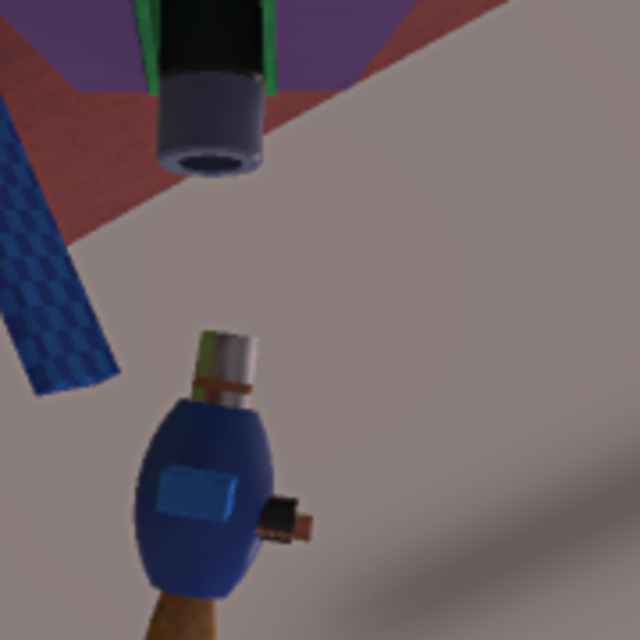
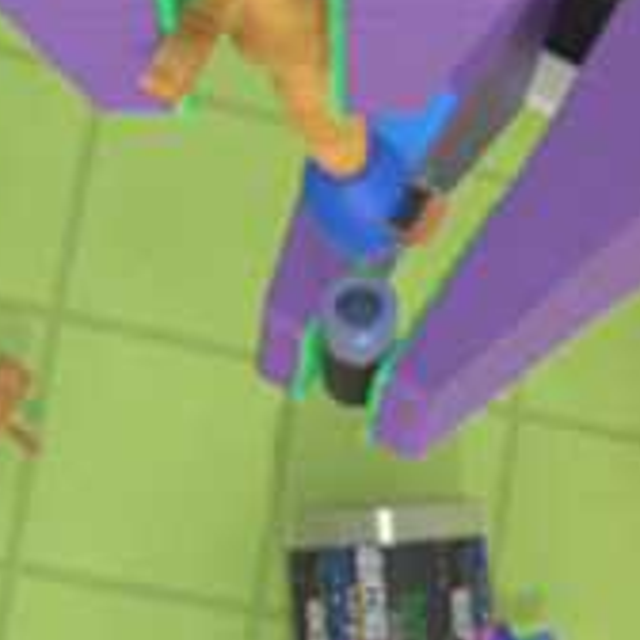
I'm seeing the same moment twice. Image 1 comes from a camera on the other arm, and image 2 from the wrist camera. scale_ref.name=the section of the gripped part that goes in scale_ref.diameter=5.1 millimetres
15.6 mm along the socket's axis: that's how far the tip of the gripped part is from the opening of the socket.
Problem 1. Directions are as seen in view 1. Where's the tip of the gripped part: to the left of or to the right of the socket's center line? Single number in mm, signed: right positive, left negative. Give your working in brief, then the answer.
Tip at (230, 334), socket at (209, 164)
Gap along the axis ≈ 15.6 mm
Pushed straight in, it lands at (232, 161)
Its miss has a component of 22.3 px right
Scale that way ≈ 11.2 px/mm
Offset = 22.3 / 11.2 = 2.0 mm
Final answer: 2.0
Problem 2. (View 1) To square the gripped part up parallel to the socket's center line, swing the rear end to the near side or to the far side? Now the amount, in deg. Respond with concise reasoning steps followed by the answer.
If it were straight, the gripped part would be seen about 81° from end-on
It's seen about 88° from end-on
Its rear end leans 88 - 81 = 7° to the far side, so its tip points to the near side
Final answer: 7° to the near side
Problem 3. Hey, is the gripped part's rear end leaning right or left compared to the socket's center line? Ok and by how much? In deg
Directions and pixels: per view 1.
9° left
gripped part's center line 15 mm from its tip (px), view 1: (202, 504)
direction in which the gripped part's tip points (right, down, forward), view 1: [0.16, -0.98, 0.07]
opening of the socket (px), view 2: (359, 305)
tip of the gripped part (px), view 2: (381, 249)
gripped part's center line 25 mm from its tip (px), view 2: (339, 145)
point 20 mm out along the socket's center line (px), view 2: (362, 231)
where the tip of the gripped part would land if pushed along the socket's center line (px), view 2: (378, 305)
